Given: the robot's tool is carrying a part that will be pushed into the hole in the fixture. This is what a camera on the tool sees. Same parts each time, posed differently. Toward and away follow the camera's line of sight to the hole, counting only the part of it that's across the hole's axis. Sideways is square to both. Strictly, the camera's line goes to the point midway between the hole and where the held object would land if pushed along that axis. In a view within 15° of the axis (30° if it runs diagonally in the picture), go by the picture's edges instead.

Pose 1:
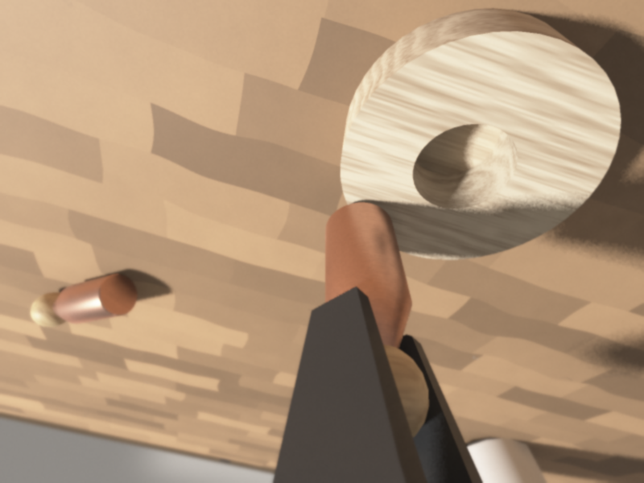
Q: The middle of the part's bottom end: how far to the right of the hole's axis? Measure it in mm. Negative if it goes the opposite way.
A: -31.2
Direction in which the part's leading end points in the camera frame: [0.01, -0.64, 0.77]

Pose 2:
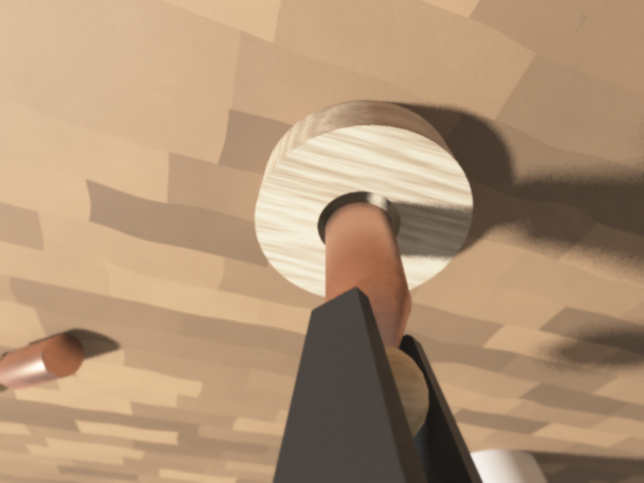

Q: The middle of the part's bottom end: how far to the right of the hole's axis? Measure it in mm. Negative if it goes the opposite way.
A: 0.0
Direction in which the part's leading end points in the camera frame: [0.01, -0.64, 0.77]

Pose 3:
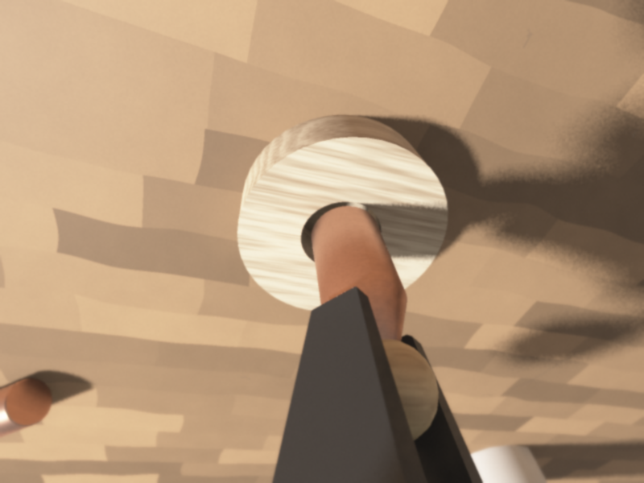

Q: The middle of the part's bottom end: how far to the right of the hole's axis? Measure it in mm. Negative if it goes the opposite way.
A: 1.3
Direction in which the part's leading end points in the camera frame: [-0.11, -0.59, 0.80]

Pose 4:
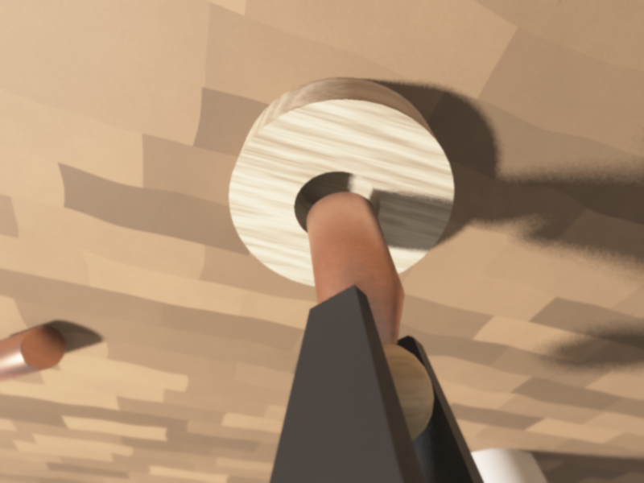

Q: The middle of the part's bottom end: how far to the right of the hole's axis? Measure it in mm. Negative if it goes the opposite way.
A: 1.1
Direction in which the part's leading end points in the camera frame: [-0.12, -0.69, 0.71]

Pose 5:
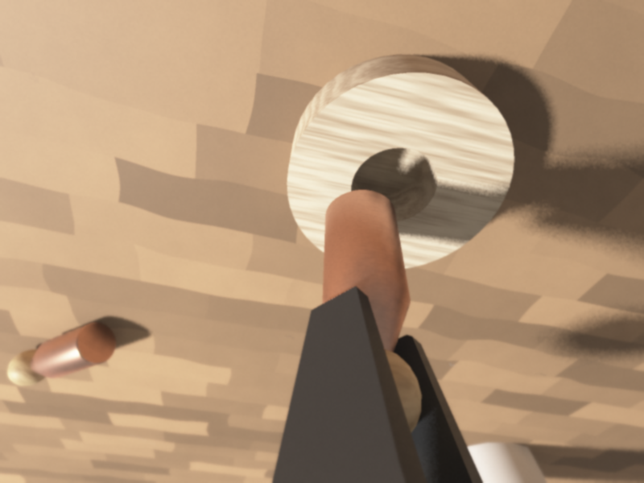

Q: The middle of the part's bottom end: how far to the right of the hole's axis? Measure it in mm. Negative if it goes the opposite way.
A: -11.9
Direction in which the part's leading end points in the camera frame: [0.03, -0.73, 0.68]

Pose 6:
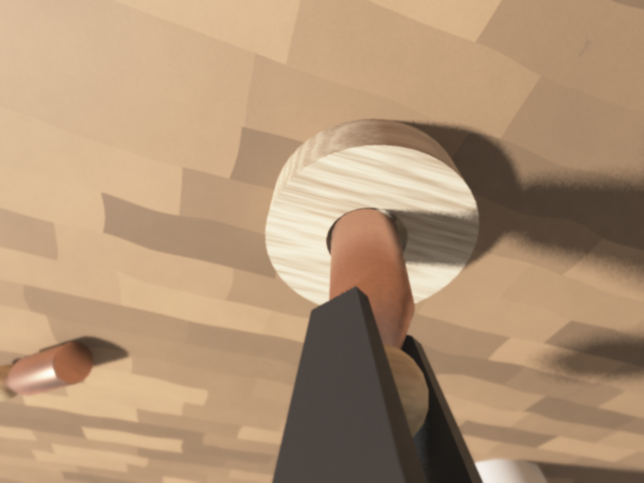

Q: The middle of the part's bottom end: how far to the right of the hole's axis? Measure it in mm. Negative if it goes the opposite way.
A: -0.4
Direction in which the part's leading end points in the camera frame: [0.05, -0.60, 0.80]

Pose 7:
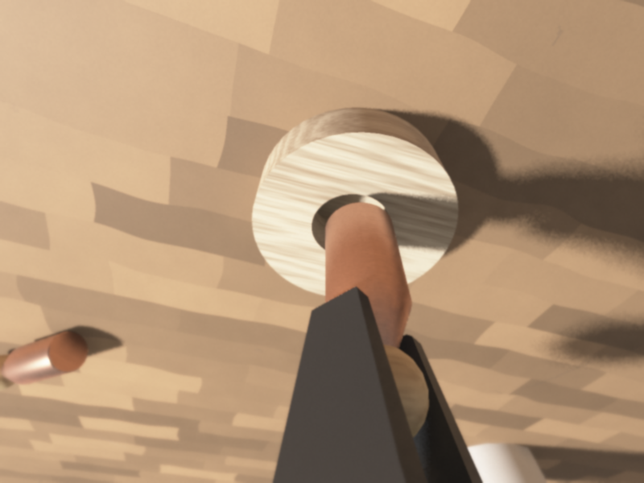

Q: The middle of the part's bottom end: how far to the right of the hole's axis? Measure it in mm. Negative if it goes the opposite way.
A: 2.7
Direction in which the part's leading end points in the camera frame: [0.01, -0.64, 0.77]

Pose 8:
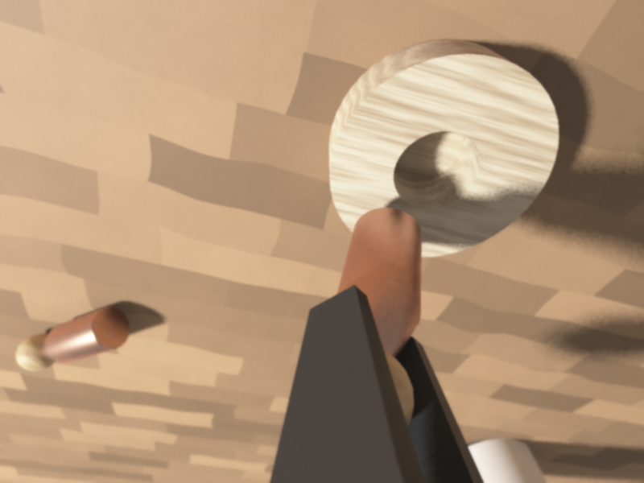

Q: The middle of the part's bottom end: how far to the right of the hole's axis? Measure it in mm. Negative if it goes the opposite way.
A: -20.4
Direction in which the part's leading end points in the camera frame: [0.22, -0.62, 0.75]
